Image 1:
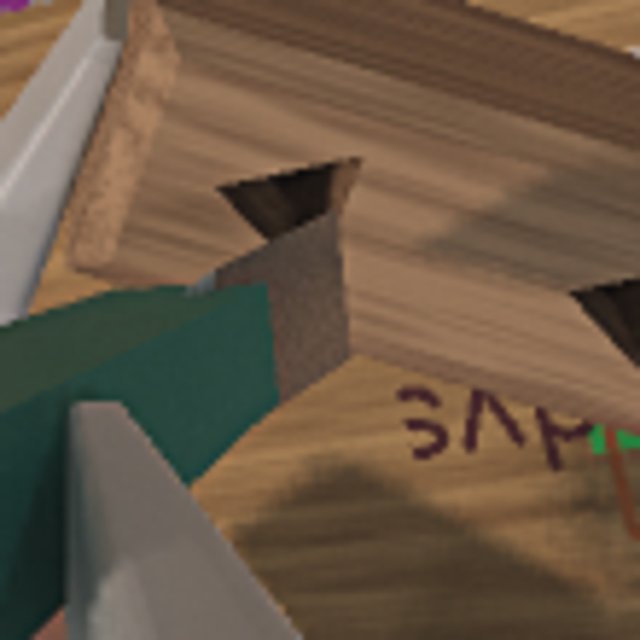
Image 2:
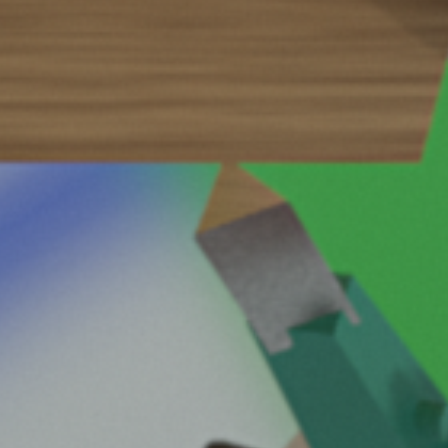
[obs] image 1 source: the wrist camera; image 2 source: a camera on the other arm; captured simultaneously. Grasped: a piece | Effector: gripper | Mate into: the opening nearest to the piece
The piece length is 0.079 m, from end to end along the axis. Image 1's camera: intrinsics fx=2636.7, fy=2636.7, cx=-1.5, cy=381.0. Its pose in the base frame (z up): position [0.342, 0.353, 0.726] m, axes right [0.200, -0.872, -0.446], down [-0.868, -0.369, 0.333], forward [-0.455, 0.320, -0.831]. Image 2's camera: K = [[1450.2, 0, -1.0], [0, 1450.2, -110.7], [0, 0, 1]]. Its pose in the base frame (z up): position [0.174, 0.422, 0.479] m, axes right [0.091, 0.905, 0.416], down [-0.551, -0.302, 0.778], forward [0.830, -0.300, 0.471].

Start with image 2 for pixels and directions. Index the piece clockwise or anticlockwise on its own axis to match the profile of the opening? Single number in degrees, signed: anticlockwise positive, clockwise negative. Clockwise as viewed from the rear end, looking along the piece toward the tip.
-27
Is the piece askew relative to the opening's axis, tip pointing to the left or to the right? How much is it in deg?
26 deg left
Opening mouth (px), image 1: (297, 211)
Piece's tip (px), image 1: (304, 283)
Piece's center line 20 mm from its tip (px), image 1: (179, 354)
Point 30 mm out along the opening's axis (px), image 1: (339, 391)
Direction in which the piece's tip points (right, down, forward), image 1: [0.46, -0.23, 0.86]
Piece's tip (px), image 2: (234, 196)
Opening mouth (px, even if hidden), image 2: (243, 99)
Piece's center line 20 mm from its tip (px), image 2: (307, 312)
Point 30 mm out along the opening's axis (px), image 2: (213, 307)
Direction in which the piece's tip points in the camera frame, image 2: [-0.46, -0.71, -0.54]
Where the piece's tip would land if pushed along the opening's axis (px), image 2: (248, 103)
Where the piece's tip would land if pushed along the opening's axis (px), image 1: (289, 216)
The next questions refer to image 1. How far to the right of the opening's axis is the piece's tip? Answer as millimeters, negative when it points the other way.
-0.6
